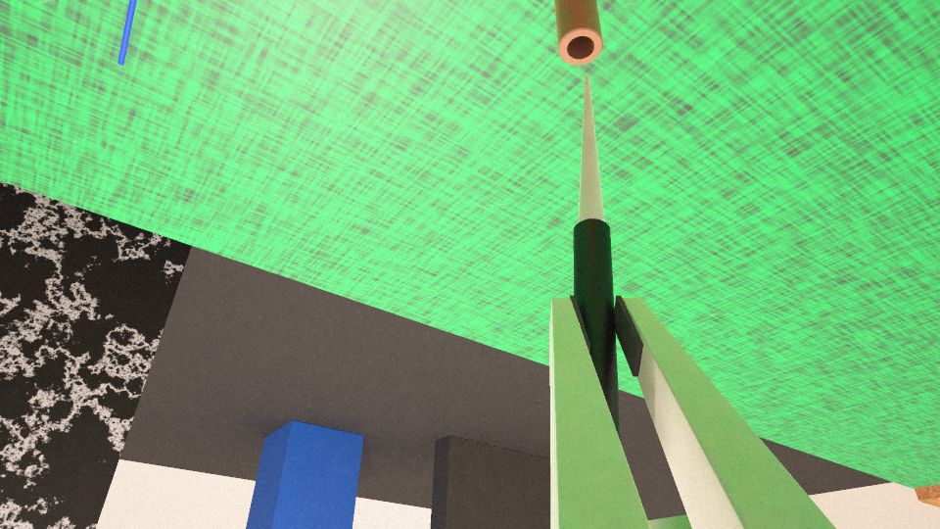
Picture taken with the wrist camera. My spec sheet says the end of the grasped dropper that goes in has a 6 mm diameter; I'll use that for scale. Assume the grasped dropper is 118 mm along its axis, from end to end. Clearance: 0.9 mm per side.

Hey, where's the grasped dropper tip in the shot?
[587, 77]
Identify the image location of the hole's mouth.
[580, 47]
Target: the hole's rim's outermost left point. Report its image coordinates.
[567, 50]
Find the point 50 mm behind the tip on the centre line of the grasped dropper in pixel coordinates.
[591, 228]
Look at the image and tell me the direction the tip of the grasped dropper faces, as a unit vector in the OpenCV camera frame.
[0.09, -0.84, 0.54]
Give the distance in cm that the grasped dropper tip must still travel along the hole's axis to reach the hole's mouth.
1.5 cm
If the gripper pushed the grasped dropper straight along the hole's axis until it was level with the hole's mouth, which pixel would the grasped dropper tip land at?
[582, 40]
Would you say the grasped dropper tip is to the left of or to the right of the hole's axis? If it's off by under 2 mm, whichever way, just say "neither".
neither
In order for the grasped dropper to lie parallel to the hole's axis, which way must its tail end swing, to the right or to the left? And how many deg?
right, 3°
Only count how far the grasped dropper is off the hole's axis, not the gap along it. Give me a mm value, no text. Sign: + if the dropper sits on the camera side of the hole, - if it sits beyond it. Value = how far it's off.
2
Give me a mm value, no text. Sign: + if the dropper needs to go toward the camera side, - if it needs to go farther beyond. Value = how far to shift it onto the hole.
-2
